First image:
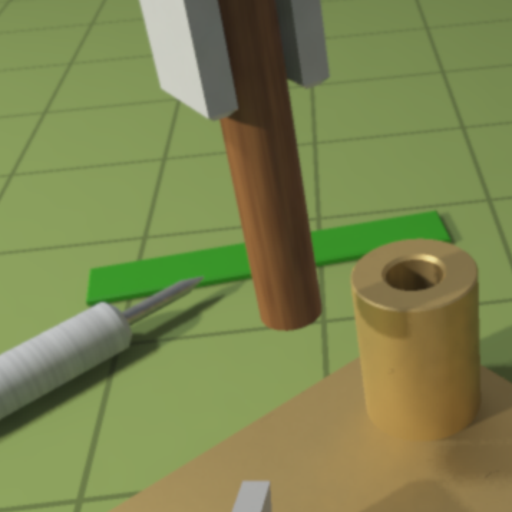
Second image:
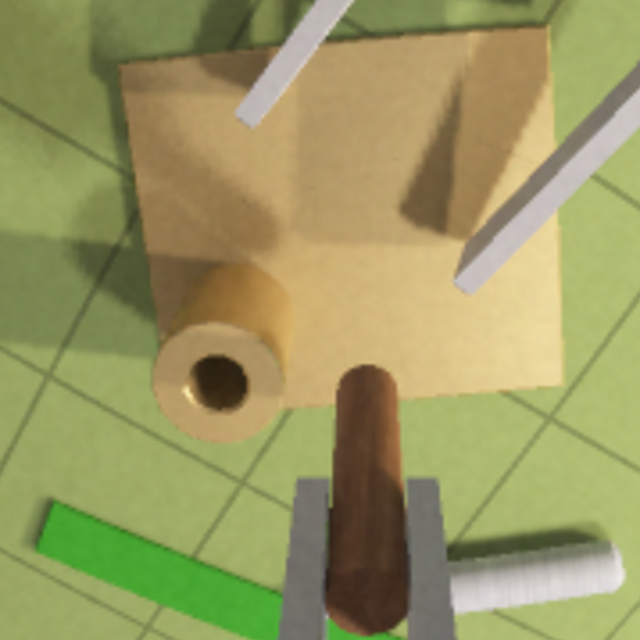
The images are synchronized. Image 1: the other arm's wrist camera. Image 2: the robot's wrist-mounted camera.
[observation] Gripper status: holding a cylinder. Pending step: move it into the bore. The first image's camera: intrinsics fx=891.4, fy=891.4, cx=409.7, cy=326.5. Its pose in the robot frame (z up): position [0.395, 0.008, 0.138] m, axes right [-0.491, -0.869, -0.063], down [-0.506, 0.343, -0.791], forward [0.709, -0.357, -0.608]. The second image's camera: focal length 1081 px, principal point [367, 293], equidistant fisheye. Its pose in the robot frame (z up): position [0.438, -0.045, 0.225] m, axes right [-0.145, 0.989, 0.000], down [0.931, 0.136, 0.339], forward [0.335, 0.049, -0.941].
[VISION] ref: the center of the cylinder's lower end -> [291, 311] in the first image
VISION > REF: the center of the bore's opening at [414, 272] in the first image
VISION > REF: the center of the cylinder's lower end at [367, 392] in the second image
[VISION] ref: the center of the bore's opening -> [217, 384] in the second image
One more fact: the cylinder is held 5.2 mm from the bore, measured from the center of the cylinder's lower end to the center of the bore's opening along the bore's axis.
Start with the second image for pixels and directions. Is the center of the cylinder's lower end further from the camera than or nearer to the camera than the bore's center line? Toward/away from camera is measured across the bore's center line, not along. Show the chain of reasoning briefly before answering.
The second image: tip at [367, 392], bore at [217, 384]
The first image: tip at [291, 311], bore at [414, 272]
Let g be the gap along the axis, d the offset away from the second image's camera, and s the offset to the right in the second image
s ≈ 28.3 mm
In the second image it looks -6.8 mm out along the axis: 0.44 g + 0.89 d - 0.14 s = -6.8
In the first image it looks -5.6 mm out along the axis: 0.83 g + 0.5 d - 0.25 s = -5.6
Solving: g = 5.3 mm, d = -5.8 mm
Answer: nearer
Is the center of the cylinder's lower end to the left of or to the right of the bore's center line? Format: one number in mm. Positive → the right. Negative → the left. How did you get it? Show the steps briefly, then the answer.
Tip at [367, 392], bore at [217, 384]
Gap along the axis ≈ 5.2 mm
Pushed straight in, it lands at [367, 380]
Its miss has a component of 148.1 px to the right
Scale that way ≈ 5.23 px/mm
Offset = 148.1 / 5.23 = 28.3 mm
Answer: 28.3
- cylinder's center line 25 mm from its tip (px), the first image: [269, 190]
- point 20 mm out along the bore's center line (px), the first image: [407, 184]
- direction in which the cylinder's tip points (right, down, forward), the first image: [0.06, 0.79, 0.61]
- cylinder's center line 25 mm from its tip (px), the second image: [367, 456]
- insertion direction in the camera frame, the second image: [0.00, -0.34, 0.94]
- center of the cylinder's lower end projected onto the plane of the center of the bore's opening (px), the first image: [295, 334]
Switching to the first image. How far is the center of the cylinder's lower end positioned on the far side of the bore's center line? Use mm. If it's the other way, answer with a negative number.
-15.7
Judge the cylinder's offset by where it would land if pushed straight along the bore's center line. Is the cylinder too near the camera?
Yes
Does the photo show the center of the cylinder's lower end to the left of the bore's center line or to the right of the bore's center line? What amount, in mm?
left, 24.2 mm
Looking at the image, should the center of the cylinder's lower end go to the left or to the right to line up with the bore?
right
